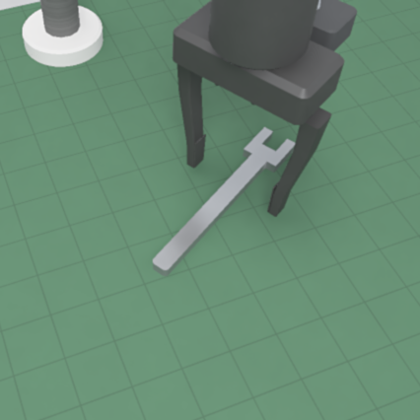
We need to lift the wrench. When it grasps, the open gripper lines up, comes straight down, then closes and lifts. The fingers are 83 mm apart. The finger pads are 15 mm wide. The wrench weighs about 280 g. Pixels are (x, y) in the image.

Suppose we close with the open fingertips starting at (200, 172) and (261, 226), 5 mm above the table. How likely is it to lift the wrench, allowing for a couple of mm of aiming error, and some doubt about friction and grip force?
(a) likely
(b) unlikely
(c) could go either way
a
